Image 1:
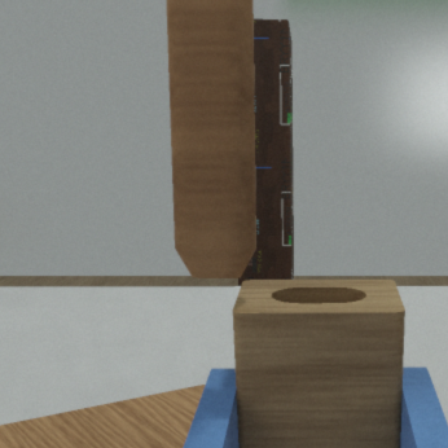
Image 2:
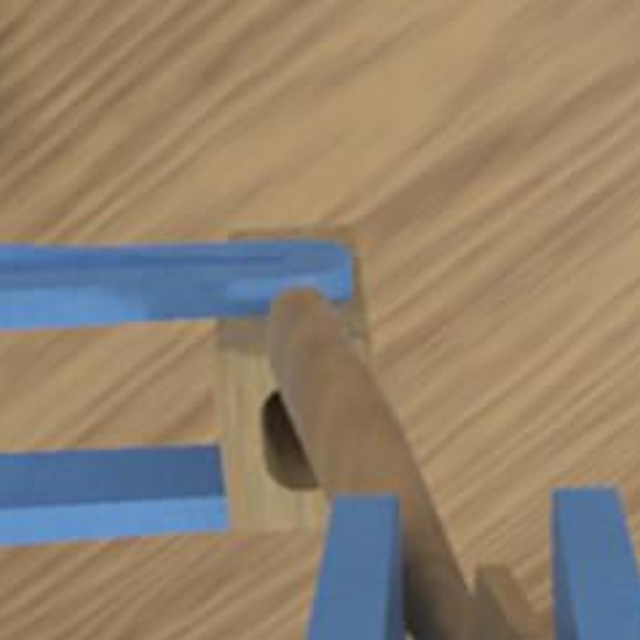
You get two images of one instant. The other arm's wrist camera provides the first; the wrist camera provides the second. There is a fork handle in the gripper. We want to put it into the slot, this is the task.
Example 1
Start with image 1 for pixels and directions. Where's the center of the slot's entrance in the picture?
(318, 294)
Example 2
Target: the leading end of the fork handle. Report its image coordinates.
(216, 277)
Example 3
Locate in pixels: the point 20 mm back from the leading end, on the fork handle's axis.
(212, 127)
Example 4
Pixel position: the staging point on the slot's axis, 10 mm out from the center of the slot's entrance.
(318, 223)
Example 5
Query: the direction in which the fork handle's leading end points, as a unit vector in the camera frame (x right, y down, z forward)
[-0.01, 0.98, 0.22]
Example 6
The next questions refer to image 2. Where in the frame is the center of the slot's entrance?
(300, 438)
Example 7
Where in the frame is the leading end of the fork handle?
(294, 324)
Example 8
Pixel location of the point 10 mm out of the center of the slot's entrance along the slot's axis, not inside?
(300, 471)
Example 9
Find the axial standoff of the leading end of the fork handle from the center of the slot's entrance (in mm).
2.5 mm
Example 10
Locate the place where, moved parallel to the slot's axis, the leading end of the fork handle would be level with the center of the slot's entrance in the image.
(294, 317)
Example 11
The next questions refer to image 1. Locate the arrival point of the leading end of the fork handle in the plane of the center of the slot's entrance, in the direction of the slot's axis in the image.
(217, 294)
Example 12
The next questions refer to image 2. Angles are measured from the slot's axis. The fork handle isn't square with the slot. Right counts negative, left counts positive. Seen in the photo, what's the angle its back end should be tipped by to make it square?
8°
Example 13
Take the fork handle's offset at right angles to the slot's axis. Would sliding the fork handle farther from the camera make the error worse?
No
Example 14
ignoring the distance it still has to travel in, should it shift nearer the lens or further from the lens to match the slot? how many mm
further from the lens, 14.3 mm
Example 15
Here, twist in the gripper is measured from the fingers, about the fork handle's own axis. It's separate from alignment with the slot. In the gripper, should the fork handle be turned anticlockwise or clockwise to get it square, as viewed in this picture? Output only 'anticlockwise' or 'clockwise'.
anticlockwise
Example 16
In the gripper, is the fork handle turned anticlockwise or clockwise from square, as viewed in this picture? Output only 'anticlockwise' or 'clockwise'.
clockwise
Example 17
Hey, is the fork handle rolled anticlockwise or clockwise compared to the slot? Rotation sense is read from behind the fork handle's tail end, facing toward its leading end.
clockwise
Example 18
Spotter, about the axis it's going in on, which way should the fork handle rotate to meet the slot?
Counterclockwise
